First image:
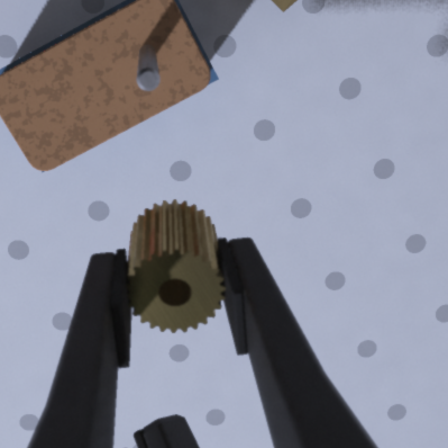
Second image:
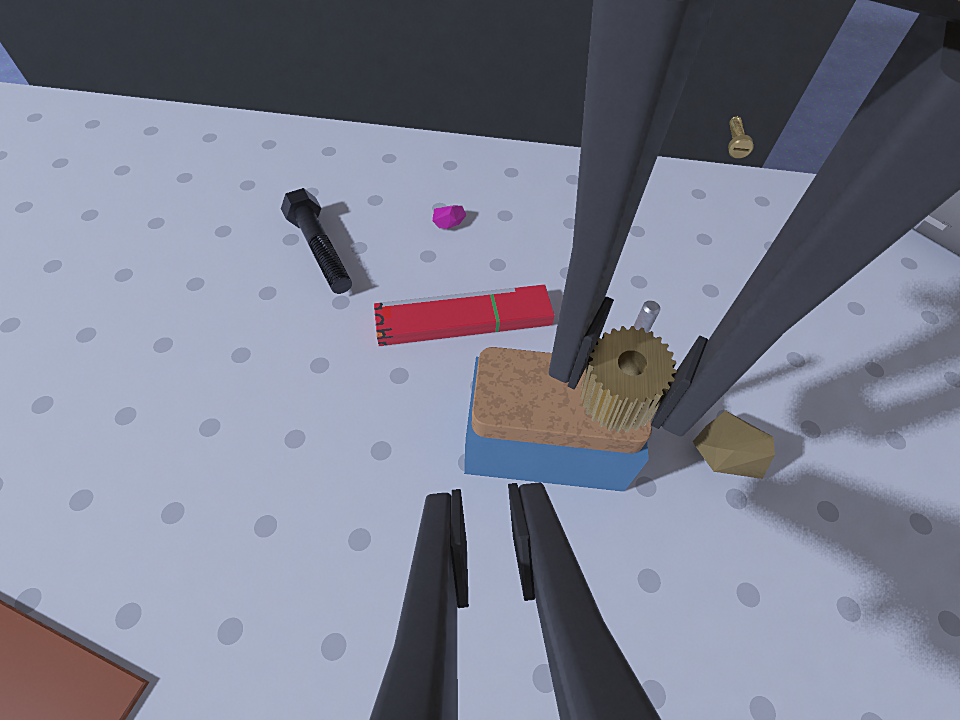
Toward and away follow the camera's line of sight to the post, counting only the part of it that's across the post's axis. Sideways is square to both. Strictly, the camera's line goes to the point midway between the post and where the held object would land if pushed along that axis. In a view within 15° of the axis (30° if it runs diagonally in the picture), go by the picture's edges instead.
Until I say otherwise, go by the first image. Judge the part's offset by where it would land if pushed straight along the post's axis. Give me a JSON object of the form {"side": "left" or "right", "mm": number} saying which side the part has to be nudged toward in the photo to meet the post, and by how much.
{"side": "left", "mm": 2.4}

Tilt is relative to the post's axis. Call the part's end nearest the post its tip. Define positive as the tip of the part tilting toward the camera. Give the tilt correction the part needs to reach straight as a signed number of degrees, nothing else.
-7

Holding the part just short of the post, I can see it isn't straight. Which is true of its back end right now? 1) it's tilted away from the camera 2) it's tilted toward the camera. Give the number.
1

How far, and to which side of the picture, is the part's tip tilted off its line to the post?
3° to the right

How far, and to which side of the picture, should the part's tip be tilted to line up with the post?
3° to the left

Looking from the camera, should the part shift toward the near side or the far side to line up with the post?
Near side

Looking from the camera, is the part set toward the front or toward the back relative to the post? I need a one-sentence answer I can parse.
It is set toward the back.

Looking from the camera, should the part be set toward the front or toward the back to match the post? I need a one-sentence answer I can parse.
It should be set toward the front.
